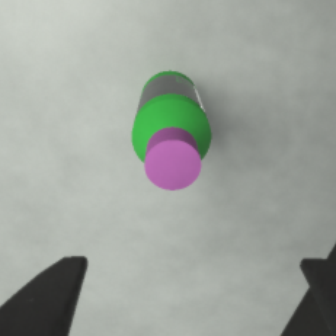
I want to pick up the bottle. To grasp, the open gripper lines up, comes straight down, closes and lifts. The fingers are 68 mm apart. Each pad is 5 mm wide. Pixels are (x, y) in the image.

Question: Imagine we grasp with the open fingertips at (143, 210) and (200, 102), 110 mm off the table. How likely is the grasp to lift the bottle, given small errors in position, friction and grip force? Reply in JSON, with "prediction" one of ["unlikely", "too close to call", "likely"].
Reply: {"prediction": "likely"}
